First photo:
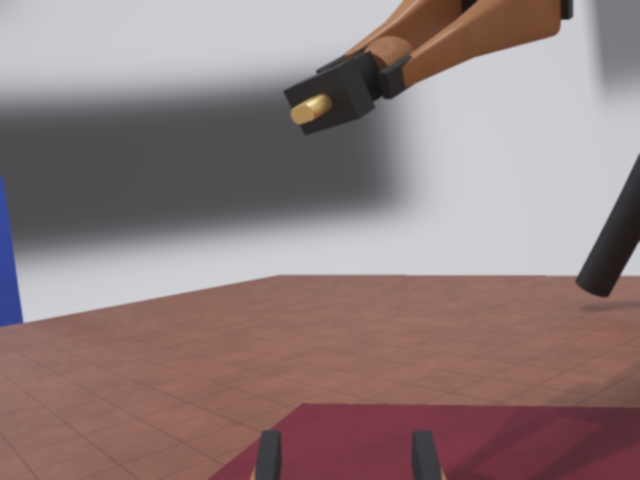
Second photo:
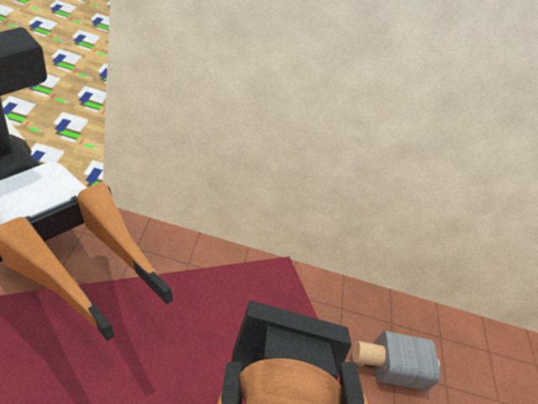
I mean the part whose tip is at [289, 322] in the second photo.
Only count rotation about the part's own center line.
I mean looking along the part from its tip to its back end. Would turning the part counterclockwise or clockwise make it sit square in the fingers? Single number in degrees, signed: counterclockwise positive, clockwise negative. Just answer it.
-18
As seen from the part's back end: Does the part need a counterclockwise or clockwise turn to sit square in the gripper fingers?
counterclockwise
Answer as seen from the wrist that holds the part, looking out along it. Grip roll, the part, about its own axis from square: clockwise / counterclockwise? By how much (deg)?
clockwise, 18°
